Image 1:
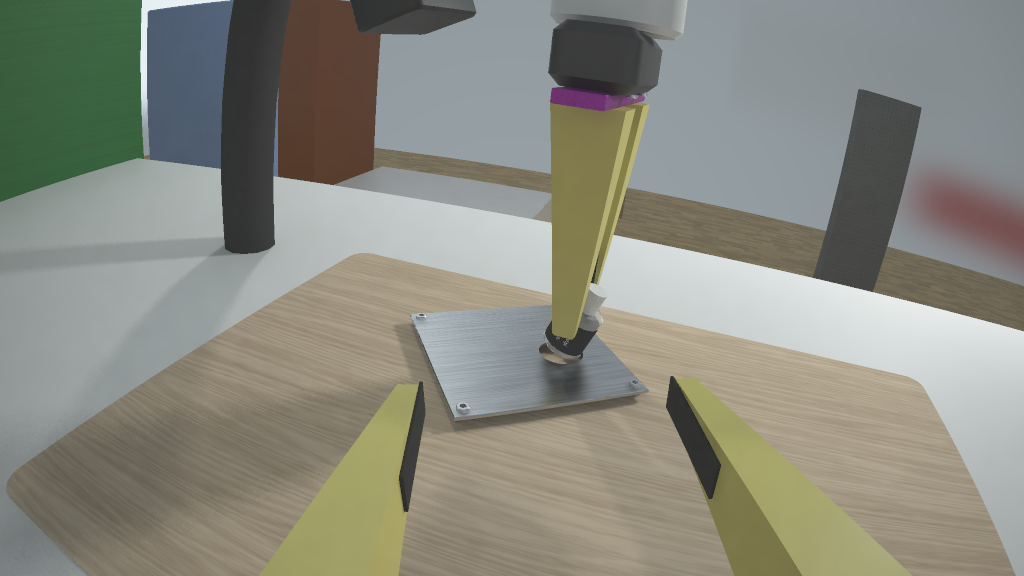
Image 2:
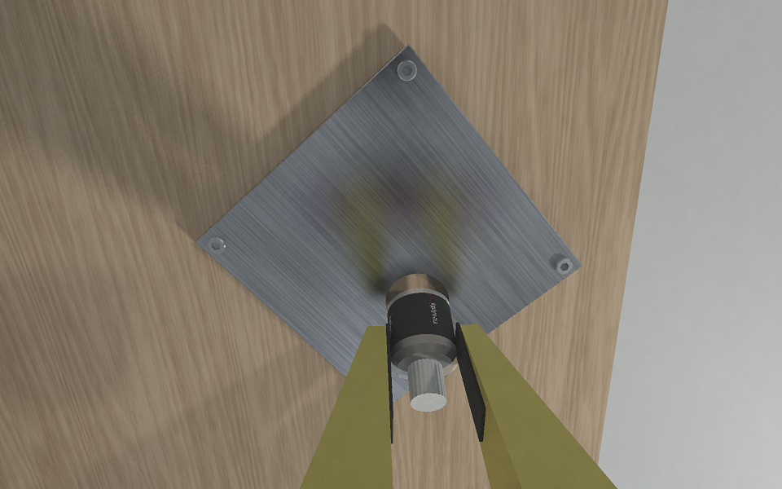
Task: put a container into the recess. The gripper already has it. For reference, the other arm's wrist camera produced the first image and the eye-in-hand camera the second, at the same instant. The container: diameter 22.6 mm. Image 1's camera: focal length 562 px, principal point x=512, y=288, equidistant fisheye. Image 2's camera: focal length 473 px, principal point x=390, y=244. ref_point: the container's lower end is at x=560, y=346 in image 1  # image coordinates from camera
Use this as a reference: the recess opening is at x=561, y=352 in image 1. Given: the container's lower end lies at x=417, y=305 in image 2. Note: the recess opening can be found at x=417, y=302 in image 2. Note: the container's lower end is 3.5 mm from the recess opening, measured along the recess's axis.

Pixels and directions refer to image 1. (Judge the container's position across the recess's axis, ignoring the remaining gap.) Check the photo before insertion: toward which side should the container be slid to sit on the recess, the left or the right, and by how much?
The right, 1 mm
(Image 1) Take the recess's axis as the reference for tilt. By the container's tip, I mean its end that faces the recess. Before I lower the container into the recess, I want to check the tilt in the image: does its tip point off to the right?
No
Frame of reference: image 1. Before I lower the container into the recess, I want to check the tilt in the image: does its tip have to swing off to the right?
Yes
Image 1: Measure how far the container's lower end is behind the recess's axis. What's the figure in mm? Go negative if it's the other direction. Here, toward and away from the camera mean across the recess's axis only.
0
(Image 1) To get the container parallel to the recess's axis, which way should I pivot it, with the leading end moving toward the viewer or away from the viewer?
Toward
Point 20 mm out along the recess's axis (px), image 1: x=566, y=318
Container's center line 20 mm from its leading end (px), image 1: x=579, y=318
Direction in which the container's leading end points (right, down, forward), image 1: [-0.44, 0.77, 0.47]
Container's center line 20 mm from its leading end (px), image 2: x=422, y=351
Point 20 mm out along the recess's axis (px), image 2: x=422, y=331
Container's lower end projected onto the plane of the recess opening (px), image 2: x=417, y=300
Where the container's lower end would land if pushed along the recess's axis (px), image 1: x=559, y=351
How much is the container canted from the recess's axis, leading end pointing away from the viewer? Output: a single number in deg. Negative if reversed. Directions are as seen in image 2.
-21
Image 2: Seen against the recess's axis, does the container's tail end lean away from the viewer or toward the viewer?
Away
